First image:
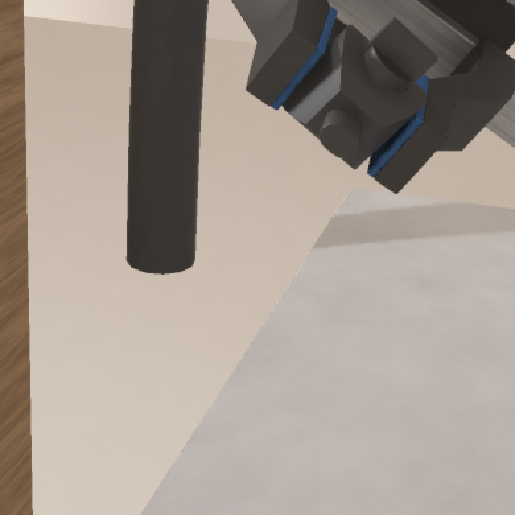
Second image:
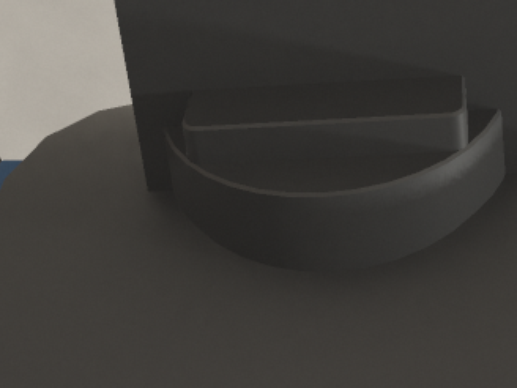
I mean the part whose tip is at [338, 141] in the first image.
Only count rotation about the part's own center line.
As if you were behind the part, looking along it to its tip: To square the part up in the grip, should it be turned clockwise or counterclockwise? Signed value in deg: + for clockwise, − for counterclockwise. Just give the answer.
5
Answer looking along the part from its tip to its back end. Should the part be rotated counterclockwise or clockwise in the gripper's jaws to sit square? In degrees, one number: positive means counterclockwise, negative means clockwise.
5
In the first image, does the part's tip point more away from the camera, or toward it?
toward
